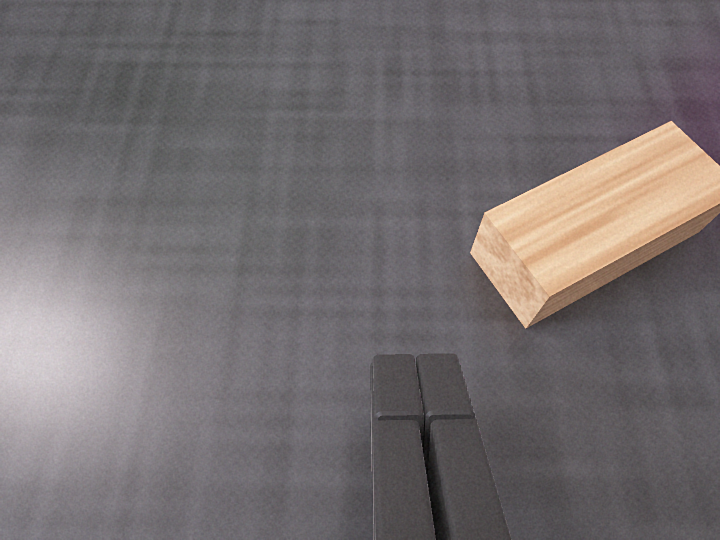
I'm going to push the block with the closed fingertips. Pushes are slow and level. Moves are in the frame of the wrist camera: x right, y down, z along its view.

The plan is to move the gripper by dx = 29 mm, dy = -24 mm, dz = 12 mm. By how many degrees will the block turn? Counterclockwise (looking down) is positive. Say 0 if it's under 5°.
0

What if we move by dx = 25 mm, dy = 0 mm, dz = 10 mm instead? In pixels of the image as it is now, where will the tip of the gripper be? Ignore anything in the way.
(521, 388)

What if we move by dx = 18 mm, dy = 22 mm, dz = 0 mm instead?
(504, 505)

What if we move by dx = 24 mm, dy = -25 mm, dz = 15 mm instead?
(509, 277)

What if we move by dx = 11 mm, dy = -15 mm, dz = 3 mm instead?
(463, 325)
